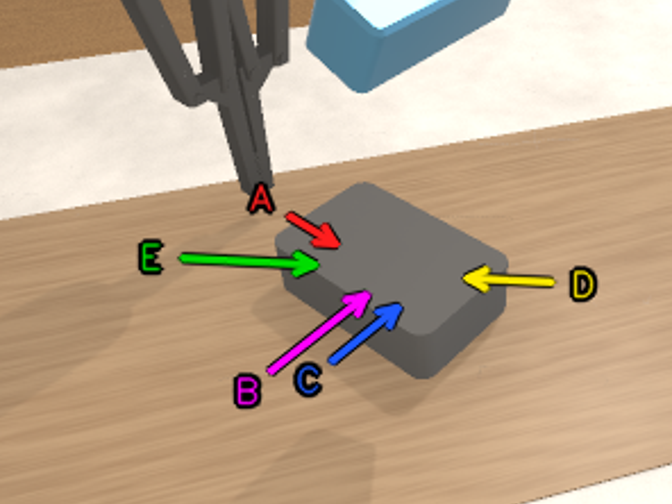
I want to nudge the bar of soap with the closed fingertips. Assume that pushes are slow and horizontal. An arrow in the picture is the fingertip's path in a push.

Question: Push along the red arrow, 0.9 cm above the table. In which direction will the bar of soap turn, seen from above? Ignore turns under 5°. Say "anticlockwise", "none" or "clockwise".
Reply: none

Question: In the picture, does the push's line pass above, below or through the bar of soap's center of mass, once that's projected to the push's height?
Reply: Through it

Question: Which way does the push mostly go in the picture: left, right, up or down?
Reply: right
